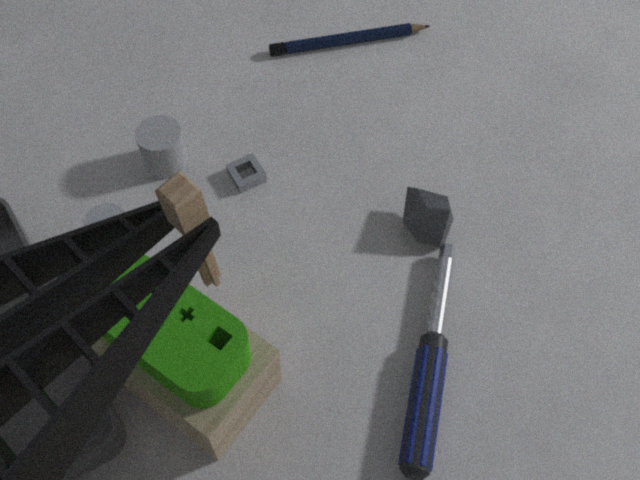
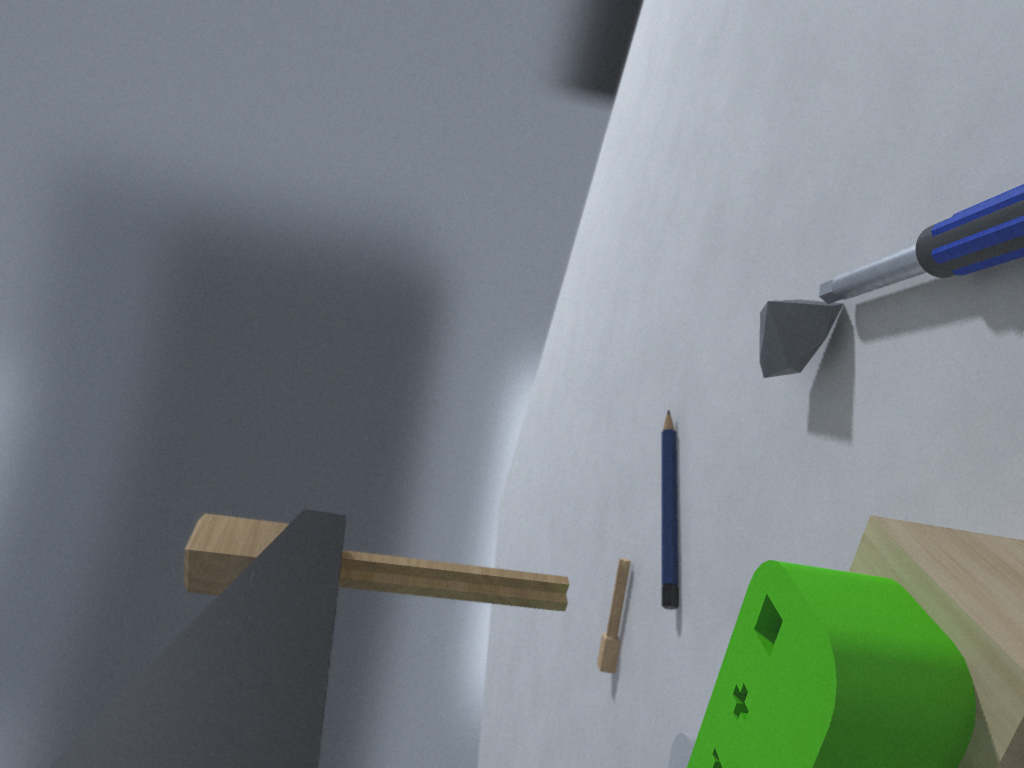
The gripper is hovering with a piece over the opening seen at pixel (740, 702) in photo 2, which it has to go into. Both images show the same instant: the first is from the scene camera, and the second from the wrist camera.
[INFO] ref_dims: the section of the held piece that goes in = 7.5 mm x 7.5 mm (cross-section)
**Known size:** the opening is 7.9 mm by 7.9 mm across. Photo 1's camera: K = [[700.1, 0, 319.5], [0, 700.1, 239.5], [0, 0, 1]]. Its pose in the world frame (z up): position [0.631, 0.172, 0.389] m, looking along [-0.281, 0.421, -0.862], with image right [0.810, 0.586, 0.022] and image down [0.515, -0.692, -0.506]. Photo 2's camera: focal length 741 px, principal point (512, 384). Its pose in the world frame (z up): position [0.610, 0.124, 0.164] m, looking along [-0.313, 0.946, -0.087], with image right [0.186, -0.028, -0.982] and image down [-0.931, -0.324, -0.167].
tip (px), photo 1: (212, 279)
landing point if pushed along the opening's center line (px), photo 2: (748, 621)
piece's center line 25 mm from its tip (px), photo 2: (445, 580)
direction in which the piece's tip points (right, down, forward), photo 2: [0.97, 0.16, 0.17]
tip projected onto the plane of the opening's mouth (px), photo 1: (222, 319)
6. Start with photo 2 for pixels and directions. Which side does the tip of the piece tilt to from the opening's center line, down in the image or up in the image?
up
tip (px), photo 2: (564, 594)
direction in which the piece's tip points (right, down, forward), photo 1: [0.01, 0.43, 0.90]
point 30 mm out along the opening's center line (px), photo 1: (176, 285)
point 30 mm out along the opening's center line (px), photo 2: (601, 683)
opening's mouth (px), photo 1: (186, 314)
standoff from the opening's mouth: 40.2 mm
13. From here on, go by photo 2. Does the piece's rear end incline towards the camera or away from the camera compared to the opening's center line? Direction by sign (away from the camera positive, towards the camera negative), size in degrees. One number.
-4.7
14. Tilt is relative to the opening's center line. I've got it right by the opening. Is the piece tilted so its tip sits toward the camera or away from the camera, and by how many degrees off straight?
Tip away from the camera, 4.7°
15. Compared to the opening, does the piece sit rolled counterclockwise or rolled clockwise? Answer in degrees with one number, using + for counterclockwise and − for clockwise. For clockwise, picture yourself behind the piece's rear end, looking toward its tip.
-8.8
